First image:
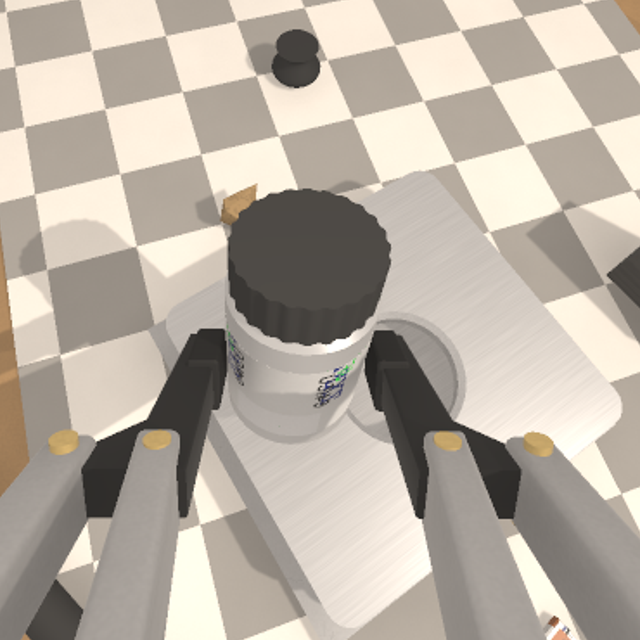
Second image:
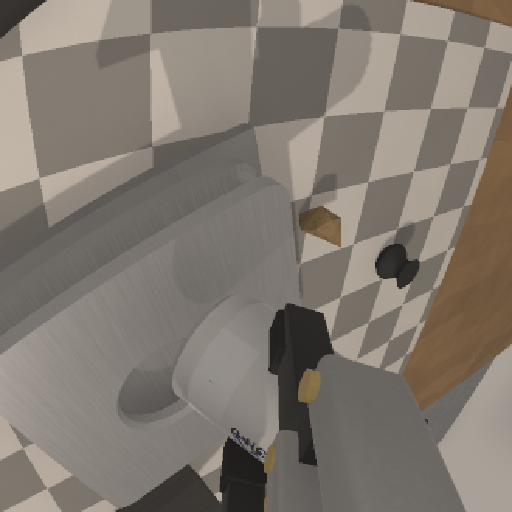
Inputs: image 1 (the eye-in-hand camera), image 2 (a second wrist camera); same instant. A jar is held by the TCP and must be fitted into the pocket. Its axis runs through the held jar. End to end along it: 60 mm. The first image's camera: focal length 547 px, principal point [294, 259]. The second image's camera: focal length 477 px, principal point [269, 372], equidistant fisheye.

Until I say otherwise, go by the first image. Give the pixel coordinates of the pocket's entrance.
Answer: [399, 375]
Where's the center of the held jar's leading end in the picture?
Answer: [290, 387]
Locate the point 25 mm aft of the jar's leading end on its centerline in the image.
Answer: [296, 339]
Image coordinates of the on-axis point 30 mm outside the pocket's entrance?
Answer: [423, 353]
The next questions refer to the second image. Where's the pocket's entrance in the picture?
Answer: [171, 386]
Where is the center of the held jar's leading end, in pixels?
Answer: [210, 341]
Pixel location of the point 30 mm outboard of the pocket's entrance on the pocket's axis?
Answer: [218, 446]
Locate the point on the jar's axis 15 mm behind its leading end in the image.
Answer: [252, 372]
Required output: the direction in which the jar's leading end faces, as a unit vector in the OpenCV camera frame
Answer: [-0.79, -0.57, 0.24]
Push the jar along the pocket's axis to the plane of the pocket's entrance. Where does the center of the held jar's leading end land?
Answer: [175, 303]
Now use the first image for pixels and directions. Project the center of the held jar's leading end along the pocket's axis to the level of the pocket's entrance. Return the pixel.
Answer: [287, 398]
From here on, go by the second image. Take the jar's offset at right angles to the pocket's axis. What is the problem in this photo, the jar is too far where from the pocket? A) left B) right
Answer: B
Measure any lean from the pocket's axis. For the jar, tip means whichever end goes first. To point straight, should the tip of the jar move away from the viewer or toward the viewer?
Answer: away
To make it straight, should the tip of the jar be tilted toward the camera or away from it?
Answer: The tip should be tilted 13.4° away from the camera.
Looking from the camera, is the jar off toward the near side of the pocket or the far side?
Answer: Near side
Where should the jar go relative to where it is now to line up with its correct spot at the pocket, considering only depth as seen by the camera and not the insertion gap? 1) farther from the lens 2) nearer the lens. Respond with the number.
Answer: 1
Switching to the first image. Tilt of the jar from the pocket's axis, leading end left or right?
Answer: Left
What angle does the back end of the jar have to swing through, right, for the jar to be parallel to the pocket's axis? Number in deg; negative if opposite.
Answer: -1.9
